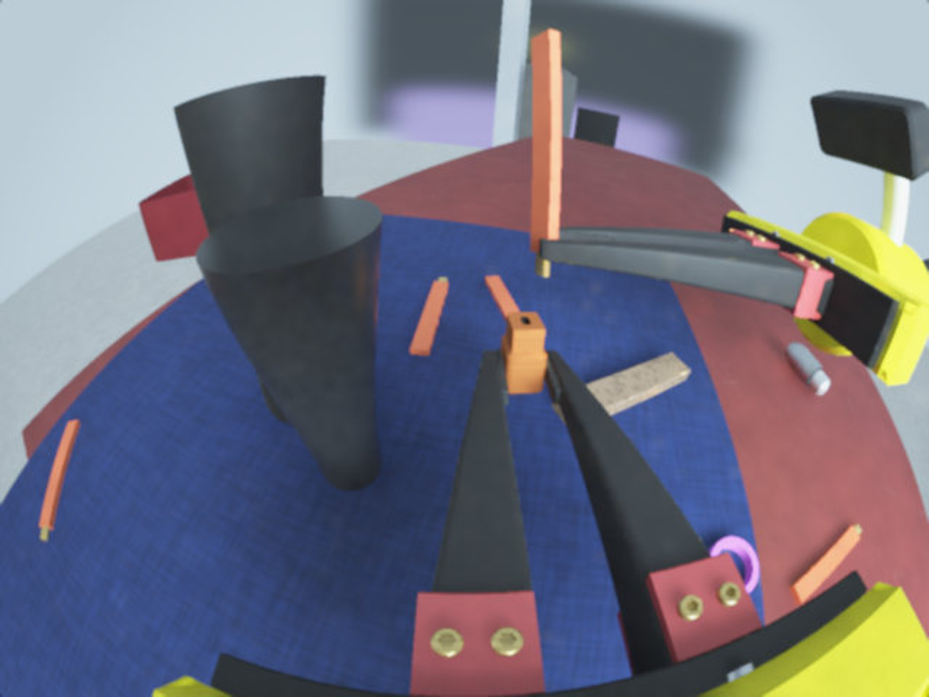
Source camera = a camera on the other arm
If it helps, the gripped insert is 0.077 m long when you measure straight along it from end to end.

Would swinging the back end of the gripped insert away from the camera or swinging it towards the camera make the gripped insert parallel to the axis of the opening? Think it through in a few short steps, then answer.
If it were straight, the gripped insert would be seen about 74° from end-on
It's seen about 77° from end-on
Its back end leans 77 - 74 = 3° away from the camera, so its leading end points towards the camera
Answer: towards

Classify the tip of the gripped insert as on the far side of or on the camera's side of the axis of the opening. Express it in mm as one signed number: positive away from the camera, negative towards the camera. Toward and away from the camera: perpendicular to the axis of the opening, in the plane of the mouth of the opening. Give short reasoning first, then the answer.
Leading end at (541, 274), opening at (525, 320)
Gap along the axis ≈ 15.7 mm
Pushed straight in, it lands at (537, 320)
Its miss has a component of 1.1 px away from the camera
Scale that way ≈ 1.23 px/mm
Offset = 1.1 / 1.23 = 0.9 mm
Answer: 0.9

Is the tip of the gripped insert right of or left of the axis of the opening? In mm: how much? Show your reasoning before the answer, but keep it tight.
Leading end at (541, 274), opening at (525, 320)
Gap along the axis ≈ 15.7 mm
Pushed straight in, it lands at (537, 320)
Its miss has a component of 12.2 px right
Scale that way ≈ 3.05 px/mm
Offset = 12.2 / 3.05 = 4.0 mm
Answer: right, 4.0 mm

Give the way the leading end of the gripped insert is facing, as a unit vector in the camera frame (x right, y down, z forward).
[0.00, 0.91, 0.42]

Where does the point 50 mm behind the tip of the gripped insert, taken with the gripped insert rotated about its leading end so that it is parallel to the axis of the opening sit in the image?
(549, 111)
